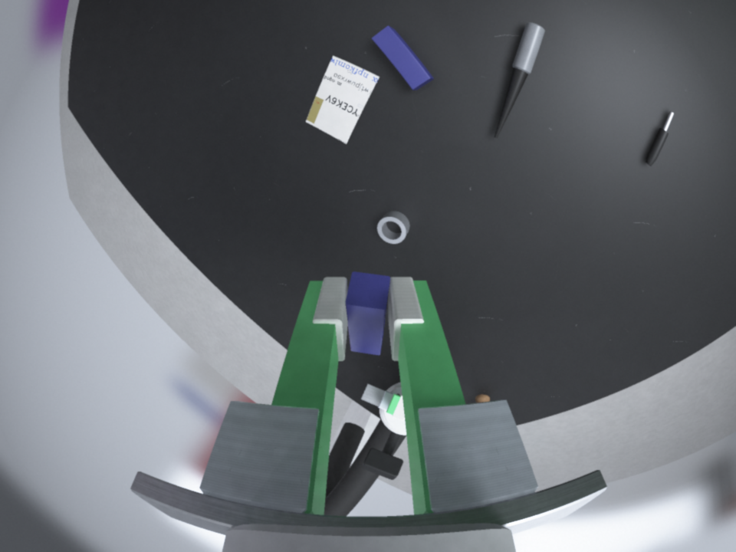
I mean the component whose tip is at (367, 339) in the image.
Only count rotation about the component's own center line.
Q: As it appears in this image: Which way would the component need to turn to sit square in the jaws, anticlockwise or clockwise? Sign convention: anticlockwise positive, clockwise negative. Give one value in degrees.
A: 9.2
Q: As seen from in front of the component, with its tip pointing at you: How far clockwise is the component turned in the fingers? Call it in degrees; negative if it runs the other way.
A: -9.2
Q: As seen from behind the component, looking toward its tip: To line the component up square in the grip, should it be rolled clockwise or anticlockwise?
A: anticlockwise
